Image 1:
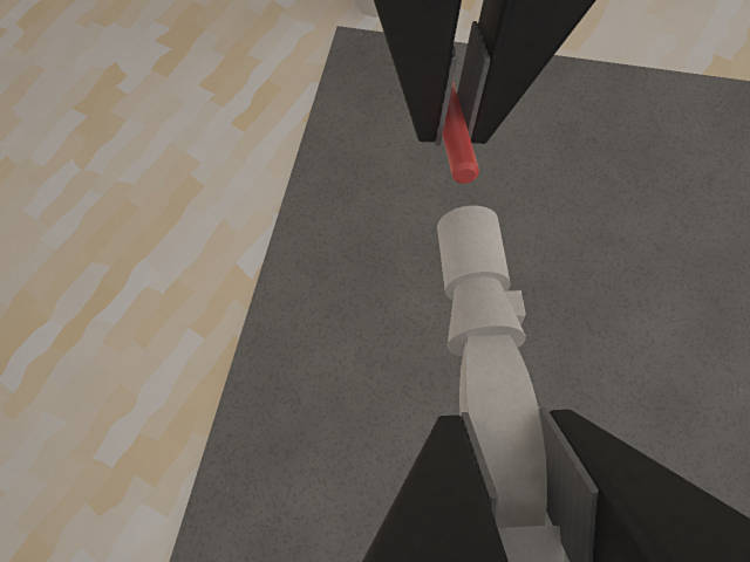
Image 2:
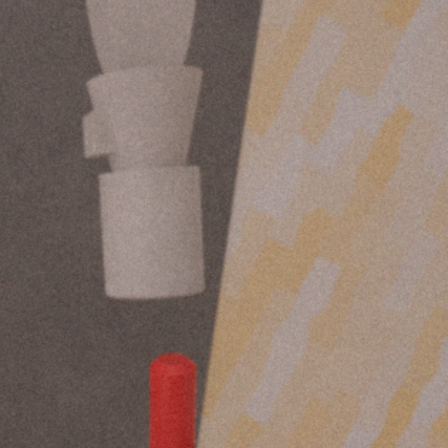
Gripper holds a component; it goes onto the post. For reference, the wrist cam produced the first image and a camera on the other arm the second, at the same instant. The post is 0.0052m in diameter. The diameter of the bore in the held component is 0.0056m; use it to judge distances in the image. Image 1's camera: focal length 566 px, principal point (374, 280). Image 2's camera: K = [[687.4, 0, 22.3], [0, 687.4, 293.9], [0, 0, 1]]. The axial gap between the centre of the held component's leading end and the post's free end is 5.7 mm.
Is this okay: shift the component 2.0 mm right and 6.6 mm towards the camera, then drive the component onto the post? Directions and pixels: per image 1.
Not yet. Swing the component's rear end 4° right and 11° towards the camera, pivoting on its leading end. Then make that move, and slide it straight on.
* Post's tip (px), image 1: (466, 176)
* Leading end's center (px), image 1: (467, 223)
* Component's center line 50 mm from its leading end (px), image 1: (510, 495)
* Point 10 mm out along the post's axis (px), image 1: (475, 210)
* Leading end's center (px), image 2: (154, 293)
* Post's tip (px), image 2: (173, 358)
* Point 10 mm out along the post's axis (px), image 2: (174, 274)
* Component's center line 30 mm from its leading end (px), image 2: (141, 36)
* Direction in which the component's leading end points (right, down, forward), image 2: [0.07, 0.99, 0.11]
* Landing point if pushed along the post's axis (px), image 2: (154, 337)
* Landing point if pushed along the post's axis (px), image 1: (462, 203)
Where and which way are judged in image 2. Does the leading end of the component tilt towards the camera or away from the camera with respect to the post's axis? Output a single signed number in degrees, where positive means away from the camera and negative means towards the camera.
-11
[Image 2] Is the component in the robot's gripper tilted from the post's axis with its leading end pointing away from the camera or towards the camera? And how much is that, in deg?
Towards, 11°
